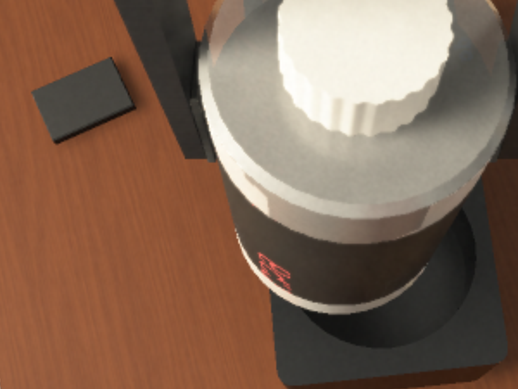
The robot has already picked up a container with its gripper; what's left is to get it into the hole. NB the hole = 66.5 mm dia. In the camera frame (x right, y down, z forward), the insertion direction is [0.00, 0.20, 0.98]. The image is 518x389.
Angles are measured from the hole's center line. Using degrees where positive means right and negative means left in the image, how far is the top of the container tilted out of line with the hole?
4°
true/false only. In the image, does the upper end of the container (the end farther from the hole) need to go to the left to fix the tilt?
true
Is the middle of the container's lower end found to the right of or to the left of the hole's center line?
Left
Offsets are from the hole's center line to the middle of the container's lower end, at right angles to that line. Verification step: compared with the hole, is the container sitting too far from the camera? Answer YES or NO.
YES
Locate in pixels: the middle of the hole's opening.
[379, 253]
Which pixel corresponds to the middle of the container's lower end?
[337, 216]
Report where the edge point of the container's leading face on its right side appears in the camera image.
[431, 221]
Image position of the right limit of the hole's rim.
[476, 256]
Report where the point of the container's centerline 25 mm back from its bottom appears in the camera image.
[342, 184]
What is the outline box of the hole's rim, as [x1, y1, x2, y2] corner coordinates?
[283, 163, 476, 348]
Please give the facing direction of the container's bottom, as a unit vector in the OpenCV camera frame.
[-0.07, 0.20, 0.98]
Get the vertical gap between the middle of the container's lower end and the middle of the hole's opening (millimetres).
32.5
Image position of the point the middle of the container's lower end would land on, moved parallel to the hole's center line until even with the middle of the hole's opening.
[339, 248]
